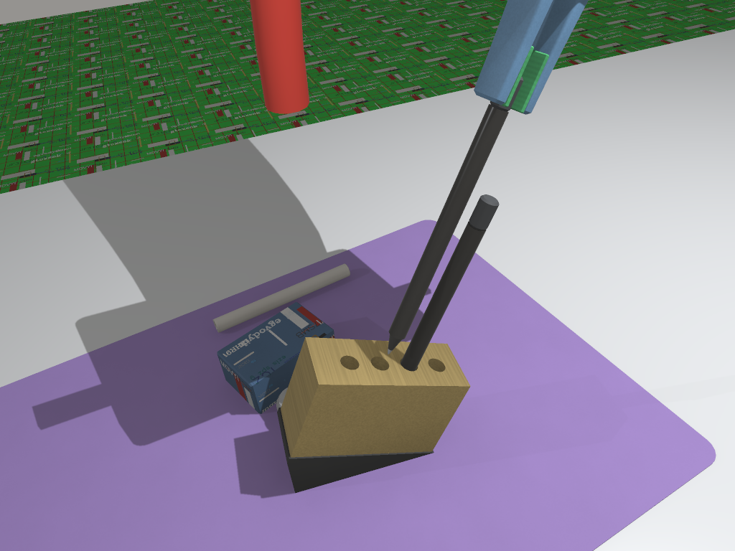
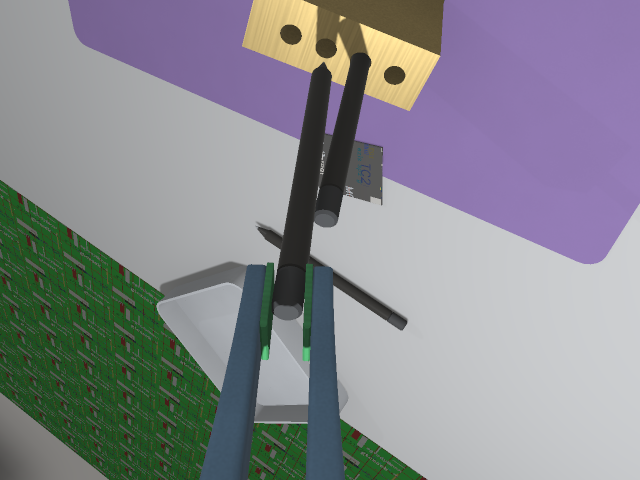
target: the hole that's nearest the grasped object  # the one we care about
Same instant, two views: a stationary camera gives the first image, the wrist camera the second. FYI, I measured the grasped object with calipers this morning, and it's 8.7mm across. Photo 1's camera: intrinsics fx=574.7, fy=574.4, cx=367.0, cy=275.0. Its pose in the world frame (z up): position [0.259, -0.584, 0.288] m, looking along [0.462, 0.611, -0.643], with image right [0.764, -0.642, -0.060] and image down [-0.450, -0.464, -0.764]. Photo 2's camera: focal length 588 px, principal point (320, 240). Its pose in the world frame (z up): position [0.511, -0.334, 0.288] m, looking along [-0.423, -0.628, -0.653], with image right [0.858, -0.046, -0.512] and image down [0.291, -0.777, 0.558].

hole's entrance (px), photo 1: (380, 363)
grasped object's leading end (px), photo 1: (388, 353)
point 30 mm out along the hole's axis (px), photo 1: (400, 318)
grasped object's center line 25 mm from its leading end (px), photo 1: (406, 312)
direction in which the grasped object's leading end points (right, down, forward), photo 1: [-0.34, 0.84, 0.42]
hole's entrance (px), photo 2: (326, 48)
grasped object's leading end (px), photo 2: (323, 62)
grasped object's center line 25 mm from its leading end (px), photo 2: (319, 91)
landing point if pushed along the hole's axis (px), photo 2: (326, 52)
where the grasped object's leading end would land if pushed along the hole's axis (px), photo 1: (382, 365)
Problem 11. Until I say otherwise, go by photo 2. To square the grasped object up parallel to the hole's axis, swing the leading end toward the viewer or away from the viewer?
toward
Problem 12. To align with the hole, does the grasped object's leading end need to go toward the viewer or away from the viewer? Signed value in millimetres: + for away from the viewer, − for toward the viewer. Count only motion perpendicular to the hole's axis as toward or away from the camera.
-1.7
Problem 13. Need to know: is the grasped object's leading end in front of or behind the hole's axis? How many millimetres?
1.7 mm behind
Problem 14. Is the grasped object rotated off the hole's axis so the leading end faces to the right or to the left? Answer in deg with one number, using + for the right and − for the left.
-4
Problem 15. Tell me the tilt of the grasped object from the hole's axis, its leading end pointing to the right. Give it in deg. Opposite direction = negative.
-4
